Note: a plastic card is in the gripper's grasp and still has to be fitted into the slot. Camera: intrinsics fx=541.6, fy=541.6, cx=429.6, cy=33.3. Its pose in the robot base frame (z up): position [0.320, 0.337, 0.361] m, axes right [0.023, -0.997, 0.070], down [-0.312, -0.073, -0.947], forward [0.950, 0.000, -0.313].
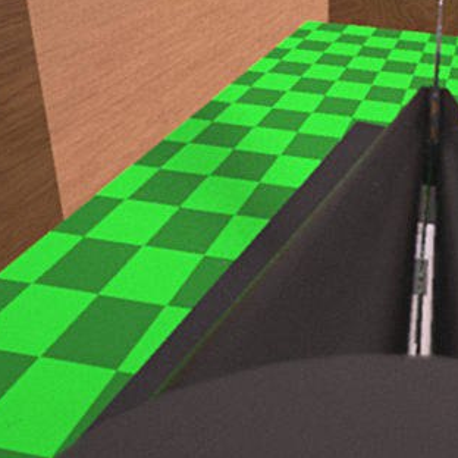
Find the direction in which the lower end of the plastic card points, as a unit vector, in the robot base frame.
[-0.01, 0.00, -1.00]

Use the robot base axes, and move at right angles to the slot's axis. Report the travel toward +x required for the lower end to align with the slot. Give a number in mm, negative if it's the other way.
-18.5

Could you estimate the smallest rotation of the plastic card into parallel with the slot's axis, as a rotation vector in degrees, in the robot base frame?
[0, -1, 0]

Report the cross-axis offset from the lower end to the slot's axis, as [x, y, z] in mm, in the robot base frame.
[-18.5, -0.8, 0.0]

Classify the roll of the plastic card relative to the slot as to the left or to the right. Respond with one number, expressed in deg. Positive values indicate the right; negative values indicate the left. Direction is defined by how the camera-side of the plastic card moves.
-0.3

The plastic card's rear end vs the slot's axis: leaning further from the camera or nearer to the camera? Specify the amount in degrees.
0.7° further

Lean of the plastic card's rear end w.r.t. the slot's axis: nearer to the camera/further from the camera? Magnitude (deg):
0.7° further

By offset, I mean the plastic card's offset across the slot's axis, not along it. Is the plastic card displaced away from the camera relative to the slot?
Yes

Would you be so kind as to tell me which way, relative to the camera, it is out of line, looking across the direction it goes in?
Away from the camera

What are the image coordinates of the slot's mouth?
(419, 330)

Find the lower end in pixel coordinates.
(420, 273)

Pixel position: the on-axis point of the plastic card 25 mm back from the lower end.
(425, 208)

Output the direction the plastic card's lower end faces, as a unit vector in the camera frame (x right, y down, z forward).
[-0.07, 0.95, 0.30]

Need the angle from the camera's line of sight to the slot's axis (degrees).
43.1

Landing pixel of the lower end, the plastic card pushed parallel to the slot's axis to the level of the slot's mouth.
(419, 282)

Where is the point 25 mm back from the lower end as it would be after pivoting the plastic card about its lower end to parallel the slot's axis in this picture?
(425, 208)
